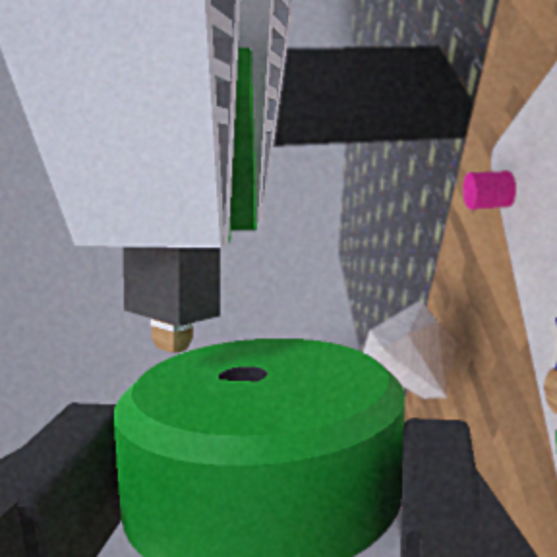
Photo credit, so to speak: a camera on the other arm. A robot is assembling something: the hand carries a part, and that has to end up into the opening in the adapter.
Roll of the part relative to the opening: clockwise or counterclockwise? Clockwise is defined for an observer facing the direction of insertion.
Clockwise

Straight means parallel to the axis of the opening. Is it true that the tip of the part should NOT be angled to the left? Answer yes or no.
yes

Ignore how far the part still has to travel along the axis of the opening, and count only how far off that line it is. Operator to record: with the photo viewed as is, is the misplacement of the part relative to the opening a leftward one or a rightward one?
Leftward

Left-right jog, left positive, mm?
-9.0 mm

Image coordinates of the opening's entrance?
(243, 374)

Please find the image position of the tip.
(172, 348)

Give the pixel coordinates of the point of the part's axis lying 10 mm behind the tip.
(171, 274)

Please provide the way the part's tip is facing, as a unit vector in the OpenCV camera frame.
[-0.04, 0.99, 0.15]

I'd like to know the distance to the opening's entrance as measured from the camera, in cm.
8.1 cm

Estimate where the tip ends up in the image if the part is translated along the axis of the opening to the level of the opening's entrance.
(173, 376)
